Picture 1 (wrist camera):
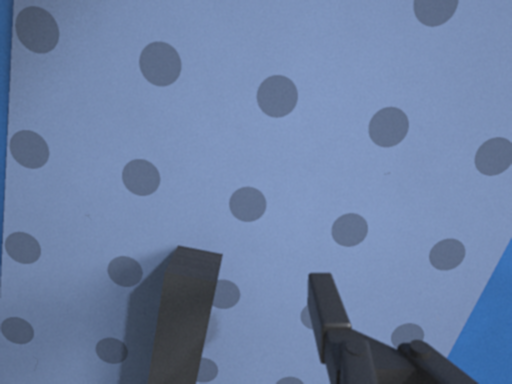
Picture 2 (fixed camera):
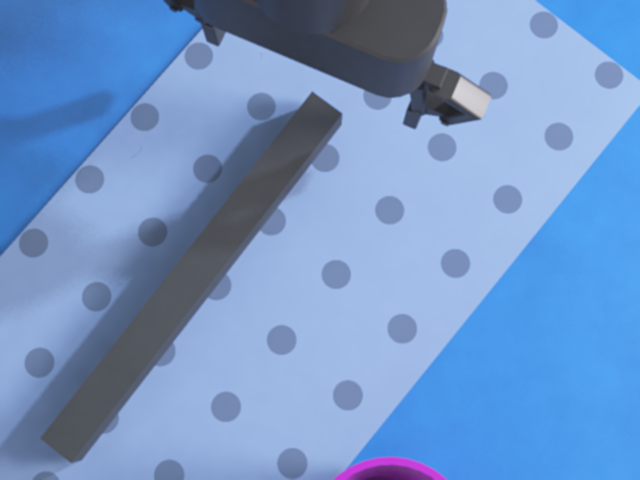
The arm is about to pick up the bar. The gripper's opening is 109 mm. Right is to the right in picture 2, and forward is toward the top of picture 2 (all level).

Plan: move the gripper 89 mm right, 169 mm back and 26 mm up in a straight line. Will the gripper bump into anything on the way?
No
